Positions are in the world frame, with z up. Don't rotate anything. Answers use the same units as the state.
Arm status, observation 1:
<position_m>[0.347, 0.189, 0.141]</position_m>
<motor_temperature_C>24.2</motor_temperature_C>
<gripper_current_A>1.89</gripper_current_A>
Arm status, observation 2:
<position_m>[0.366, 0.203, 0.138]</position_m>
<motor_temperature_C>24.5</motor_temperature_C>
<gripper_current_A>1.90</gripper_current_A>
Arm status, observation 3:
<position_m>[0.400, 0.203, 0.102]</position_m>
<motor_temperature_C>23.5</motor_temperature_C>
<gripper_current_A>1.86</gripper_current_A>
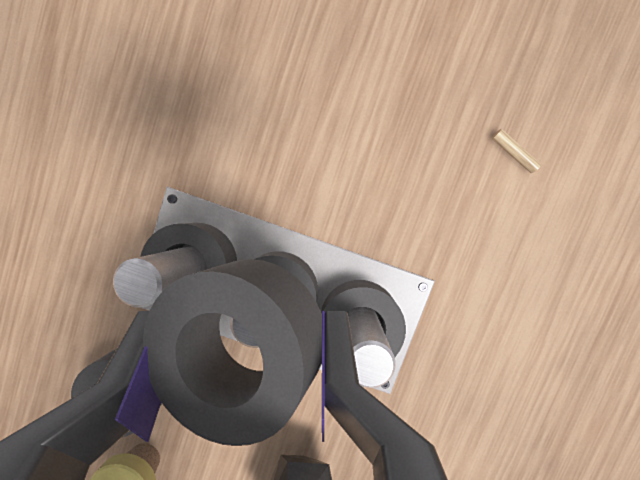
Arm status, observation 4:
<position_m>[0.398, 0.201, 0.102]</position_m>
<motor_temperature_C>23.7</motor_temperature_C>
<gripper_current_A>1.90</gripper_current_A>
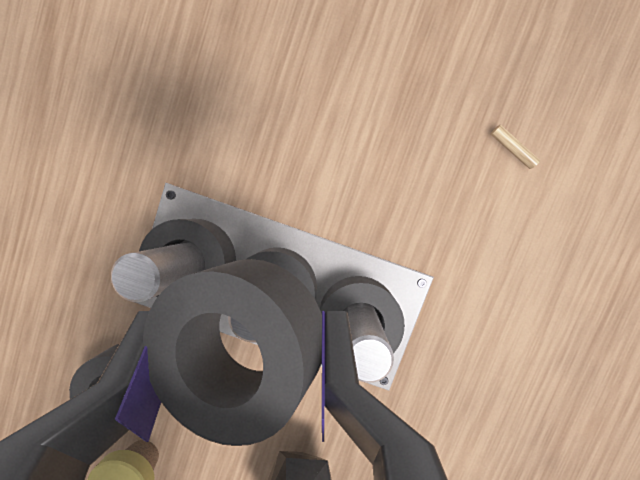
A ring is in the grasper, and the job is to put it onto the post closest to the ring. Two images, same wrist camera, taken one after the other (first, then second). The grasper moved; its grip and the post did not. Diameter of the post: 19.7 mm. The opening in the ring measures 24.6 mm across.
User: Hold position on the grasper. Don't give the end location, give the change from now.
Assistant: [0.000, 0.000, 0.000]

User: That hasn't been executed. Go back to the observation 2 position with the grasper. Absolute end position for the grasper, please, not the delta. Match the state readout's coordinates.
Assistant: [0.366, 0.203, 0.138]
